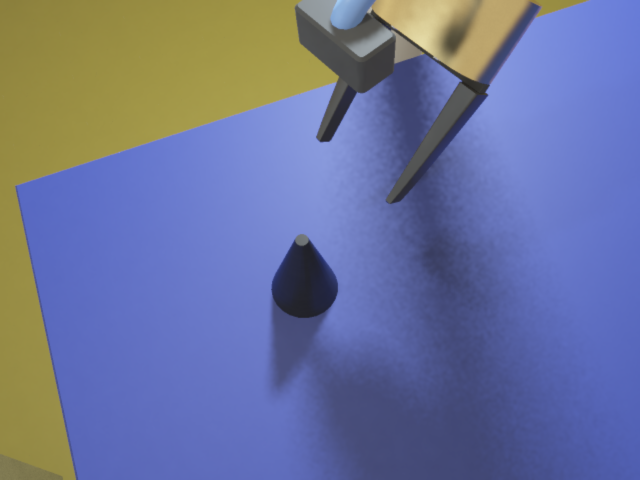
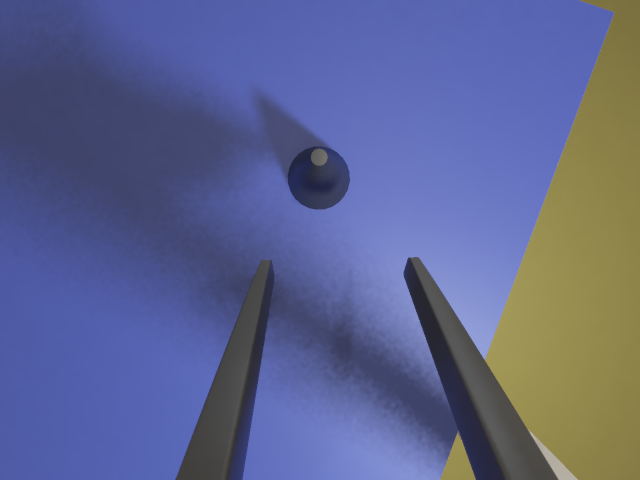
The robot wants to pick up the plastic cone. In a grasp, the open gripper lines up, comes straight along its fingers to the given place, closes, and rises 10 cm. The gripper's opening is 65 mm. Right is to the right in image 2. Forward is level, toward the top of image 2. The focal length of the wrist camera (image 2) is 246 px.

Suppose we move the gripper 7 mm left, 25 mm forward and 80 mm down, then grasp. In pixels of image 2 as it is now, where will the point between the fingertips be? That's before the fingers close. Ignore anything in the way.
(322, 215)

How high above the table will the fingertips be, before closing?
14 mm

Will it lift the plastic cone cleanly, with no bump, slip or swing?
No.
